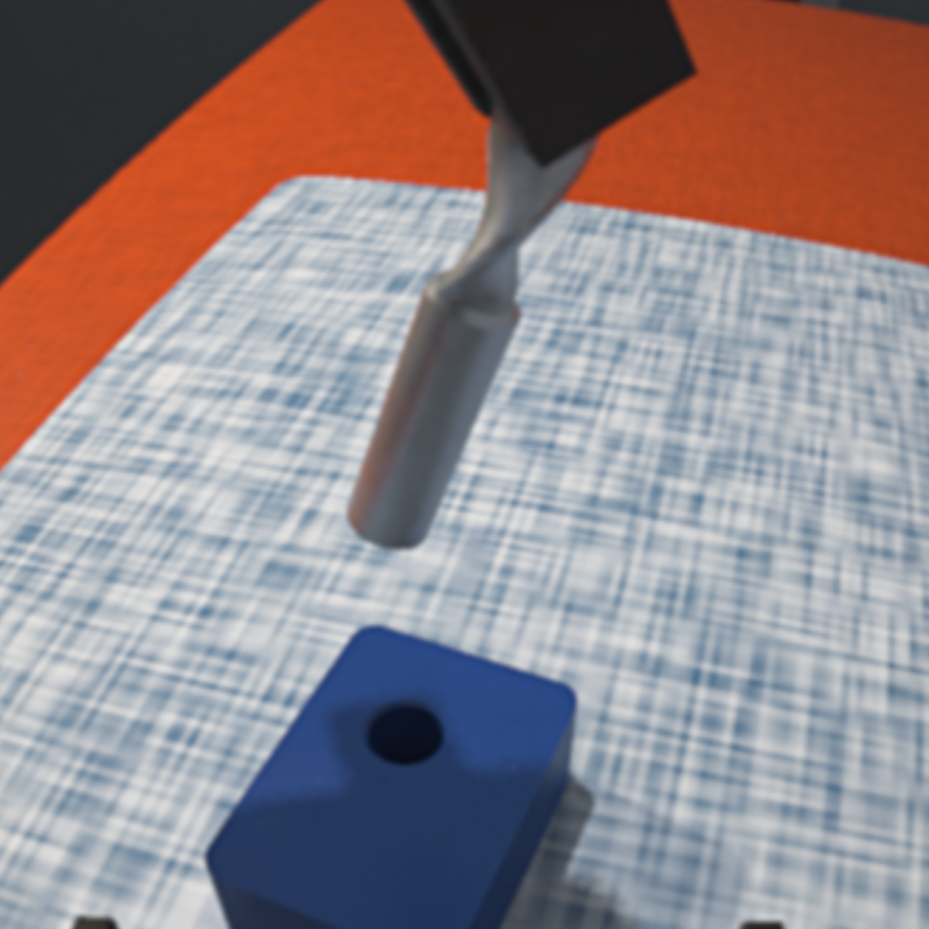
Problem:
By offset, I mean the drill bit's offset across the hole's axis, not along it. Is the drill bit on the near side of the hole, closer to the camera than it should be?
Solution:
Yes
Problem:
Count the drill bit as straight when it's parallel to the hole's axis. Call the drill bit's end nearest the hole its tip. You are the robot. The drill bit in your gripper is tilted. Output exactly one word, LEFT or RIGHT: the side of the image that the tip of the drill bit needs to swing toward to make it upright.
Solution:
RIGHT
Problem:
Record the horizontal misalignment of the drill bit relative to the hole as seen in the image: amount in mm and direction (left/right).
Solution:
1 mm left
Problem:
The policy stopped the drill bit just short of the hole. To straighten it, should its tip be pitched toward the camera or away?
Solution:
Its tip should be pitched toward the camera.
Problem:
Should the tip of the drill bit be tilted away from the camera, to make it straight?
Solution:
No
